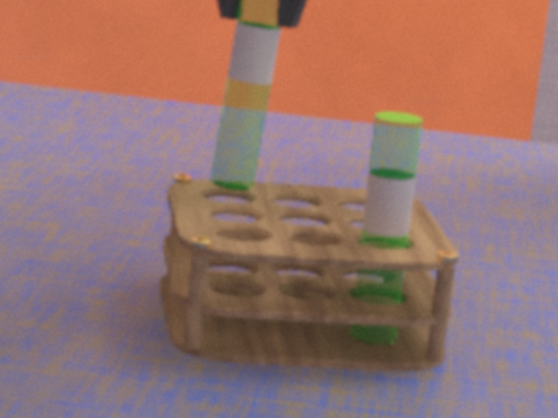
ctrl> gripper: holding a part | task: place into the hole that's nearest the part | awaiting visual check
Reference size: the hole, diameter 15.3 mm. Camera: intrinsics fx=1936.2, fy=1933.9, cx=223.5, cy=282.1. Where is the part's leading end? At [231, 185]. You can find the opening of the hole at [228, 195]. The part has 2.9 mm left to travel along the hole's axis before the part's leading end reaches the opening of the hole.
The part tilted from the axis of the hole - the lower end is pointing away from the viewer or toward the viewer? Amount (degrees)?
toward, 2.9°
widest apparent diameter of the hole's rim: 50 px
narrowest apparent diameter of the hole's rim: 12 px
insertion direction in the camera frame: [-0.09, 0.95, 0.29]
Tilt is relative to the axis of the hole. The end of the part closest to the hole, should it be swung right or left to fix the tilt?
It should be swung right.
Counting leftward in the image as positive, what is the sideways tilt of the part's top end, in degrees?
-4.5°
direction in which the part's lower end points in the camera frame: [-0.17, 0.96, 0.24]
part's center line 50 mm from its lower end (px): [258, 25]
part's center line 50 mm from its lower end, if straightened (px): [245, 24]
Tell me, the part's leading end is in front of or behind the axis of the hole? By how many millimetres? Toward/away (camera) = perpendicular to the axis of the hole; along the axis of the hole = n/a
Can't tell exactly from this view: probably between 1 mm in front and 10 mm behind. A closer look or another angle would help.
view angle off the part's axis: 78.7°
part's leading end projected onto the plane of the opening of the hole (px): [230, 194]
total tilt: 5.3°
